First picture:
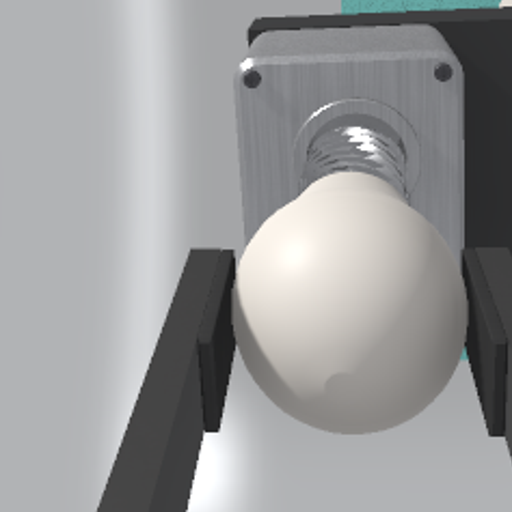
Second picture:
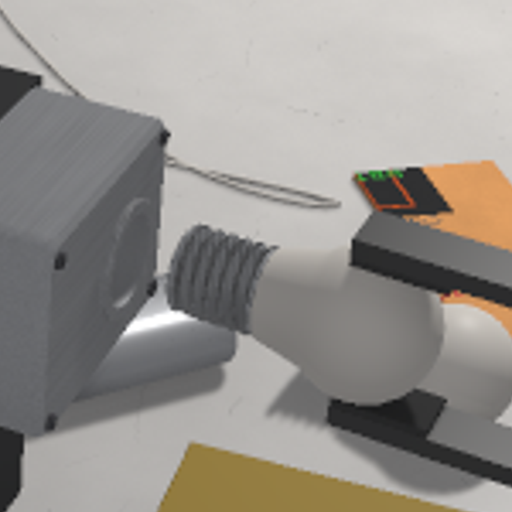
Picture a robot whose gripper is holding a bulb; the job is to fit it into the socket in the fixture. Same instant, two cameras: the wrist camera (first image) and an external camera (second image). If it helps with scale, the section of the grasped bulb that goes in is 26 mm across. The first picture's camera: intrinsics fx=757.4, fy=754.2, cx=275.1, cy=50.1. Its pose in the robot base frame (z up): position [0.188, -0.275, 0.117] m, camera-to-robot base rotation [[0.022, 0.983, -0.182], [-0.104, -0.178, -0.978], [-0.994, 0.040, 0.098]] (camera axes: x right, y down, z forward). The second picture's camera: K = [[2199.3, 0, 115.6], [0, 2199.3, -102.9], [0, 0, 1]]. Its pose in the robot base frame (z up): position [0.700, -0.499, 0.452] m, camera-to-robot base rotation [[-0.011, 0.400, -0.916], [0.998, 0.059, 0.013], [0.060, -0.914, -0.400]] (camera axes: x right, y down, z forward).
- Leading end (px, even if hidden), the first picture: (354, 170)
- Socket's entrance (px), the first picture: (356, 161)
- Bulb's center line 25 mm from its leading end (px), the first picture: (352, 223)
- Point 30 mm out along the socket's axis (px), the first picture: (358, 207)
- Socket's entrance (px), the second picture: (130, 260)
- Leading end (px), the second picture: (185, 267)
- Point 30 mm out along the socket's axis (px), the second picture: (232, 289)
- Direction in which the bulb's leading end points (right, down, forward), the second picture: [-0.88, -0.20, 0.44]
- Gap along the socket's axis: 15.1 mm
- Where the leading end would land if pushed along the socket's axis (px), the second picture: (135, 253)
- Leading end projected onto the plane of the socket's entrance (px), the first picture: (353, 150)

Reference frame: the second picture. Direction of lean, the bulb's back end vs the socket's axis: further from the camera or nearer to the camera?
Nearer

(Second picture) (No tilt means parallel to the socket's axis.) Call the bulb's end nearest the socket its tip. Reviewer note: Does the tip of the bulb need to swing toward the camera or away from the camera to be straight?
The tip needs to swing 6° toward the camera.

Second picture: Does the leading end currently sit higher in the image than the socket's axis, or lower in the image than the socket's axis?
Higher

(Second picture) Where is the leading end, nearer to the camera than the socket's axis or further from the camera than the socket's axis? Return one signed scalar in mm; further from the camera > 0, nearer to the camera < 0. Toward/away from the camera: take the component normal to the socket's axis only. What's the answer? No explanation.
2.3

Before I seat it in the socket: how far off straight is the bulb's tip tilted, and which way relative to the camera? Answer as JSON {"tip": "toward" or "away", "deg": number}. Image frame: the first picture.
{"tip": "toward", "deg": 6}

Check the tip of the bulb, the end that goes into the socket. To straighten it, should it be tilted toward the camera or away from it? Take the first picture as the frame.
Away from it
